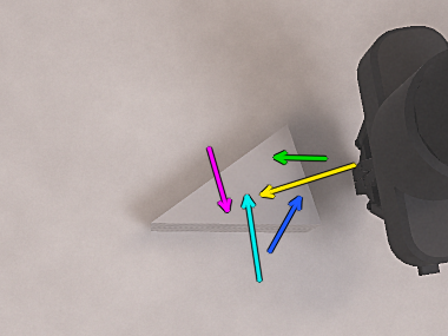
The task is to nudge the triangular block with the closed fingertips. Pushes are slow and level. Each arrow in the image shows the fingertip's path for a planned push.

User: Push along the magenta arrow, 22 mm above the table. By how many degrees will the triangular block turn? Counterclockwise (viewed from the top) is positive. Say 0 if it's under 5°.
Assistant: 40
